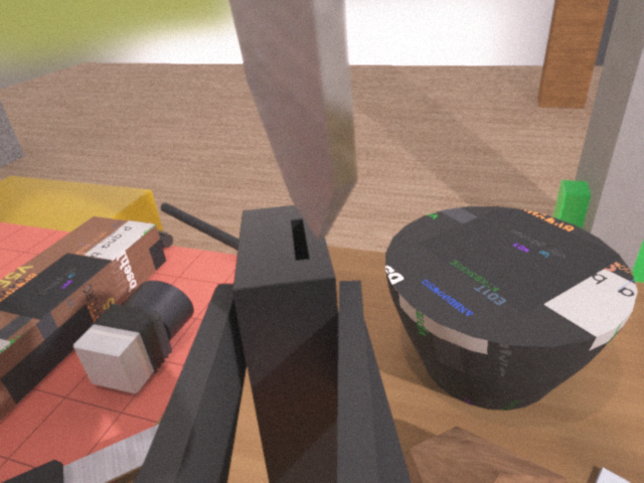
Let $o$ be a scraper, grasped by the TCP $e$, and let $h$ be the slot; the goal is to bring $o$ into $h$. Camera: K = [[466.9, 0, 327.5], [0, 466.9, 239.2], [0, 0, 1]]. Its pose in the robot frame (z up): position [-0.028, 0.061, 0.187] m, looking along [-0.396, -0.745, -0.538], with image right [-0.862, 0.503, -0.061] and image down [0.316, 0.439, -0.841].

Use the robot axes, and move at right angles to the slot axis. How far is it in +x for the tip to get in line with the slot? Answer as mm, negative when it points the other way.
-18
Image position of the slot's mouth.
(299, 237)
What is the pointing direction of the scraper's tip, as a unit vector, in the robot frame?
[-0.11, -0.11, -0.99]
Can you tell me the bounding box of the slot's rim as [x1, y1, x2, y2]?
[290, 218, 309, 260]
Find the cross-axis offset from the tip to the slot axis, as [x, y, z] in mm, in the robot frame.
[-18.2, -42.9, -5.3]
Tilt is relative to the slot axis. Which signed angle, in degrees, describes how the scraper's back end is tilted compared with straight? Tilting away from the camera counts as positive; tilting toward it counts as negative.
-15°
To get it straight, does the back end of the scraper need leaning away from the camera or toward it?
Away from the camera
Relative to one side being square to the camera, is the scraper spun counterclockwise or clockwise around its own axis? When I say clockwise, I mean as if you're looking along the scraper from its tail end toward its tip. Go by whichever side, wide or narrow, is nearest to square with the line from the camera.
counterclockwise
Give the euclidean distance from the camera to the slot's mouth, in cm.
8.9 cm
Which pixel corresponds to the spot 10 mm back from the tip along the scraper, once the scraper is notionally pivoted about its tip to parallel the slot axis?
(294, 80)
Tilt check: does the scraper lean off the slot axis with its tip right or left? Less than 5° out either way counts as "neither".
neither
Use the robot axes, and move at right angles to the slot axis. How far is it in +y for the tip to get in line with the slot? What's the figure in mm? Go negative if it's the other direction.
-43
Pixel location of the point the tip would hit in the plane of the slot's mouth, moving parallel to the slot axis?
(329, 438)
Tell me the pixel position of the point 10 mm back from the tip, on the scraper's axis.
(287, 92)
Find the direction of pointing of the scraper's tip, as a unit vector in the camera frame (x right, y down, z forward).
[0.10, 0.74, 0.66]
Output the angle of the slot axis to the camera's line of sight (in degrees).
64°
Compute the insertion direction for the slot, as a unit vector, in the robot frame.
[0.05, 0.10, -0.99]
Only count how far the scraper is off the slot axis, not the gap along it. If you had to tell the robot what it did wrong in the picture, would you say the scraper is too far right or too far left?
I'd say it's too far right.
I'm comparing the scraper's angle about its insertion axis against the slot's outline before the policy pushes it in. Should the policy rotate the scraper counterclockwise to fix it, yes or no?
No.
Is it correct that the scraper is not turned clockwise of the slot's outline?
Yes
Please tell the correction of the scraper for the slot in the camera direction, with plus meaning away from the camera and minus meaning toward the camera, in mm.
+47 mm
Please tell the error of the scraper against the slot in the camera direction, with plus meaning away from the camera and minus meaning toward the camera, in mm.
-47 mm
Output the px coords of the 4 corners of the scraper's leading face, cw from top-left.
(290, 198), (298, 195), (326, 236), (317, 239)
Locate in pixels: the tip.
(307, 216)
